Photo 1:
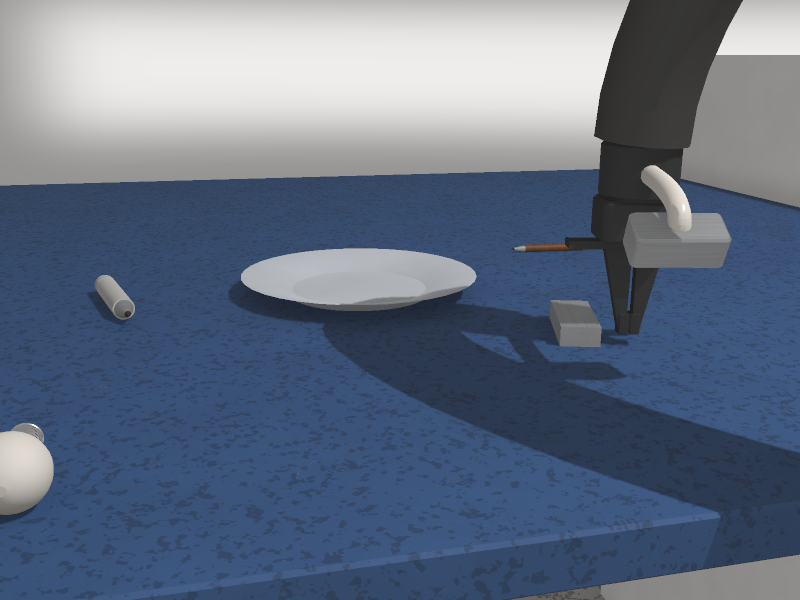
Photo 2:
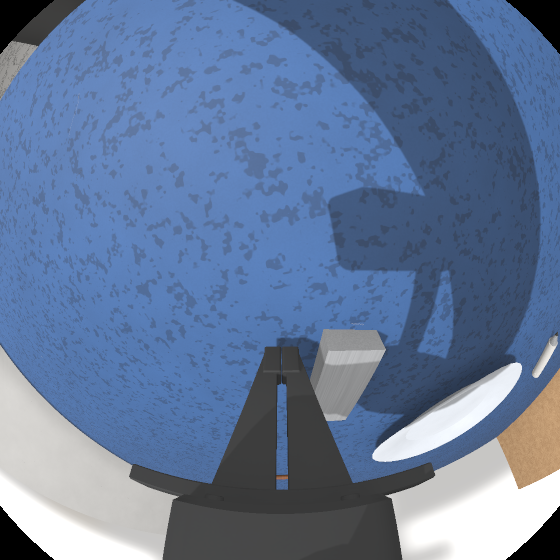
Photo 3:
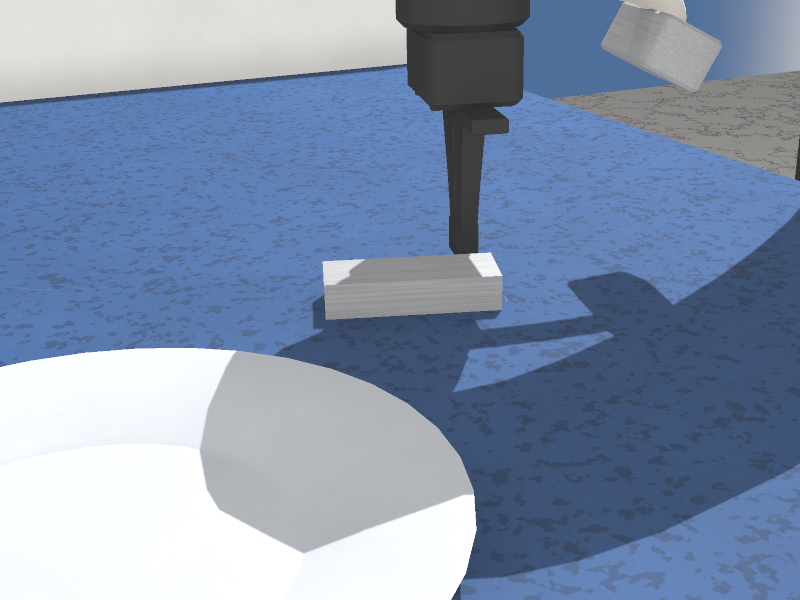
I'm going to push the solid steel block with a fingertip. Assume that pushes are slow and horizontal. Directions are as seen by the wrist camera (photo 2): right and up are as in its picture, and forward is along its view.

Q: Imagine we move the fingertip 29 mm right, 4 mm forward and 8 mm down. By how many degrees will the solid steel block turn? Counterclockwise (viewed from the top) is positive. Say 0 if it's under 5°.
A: -22

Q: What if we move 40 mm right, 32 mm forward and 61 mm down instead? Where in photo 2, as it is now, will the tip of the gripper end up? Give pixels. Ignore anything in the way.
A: (337, 415)
